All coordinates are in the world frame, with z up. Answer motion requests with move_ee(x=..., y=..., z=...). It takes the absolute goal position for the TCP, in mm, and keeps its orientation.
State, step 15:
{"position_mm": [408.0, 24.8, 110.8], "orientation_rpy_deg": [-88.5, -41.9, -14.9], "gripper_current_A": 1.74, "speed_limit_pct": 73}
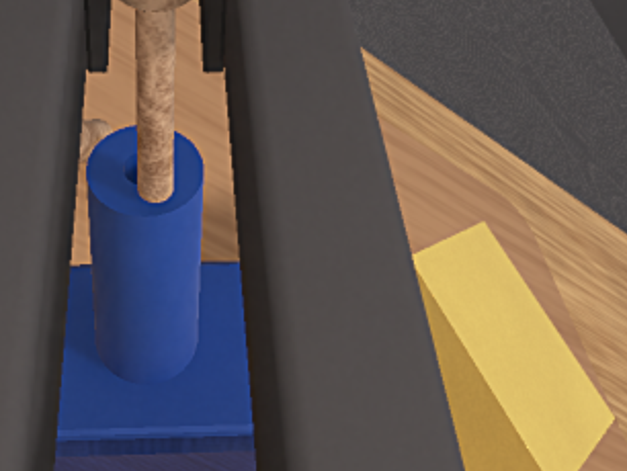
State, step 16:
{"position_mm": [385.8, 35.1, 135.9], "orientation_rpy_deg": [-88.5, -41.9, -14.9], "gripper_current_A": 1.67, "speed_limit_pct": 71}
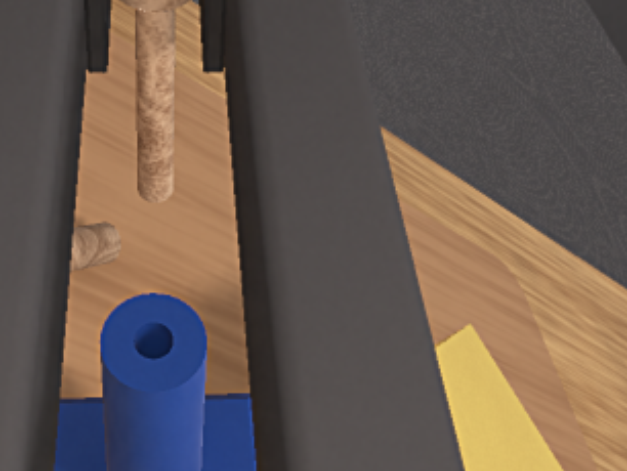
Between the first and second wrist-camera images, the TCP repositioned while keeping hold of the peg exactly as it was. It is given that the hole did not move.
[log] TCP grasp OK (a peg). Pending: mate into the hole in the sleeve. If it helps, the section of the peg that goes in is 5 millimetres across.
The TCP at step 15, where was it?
[408.0, 24.8, 110.8]
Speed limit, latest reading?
71%
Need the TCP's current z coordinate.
135.9
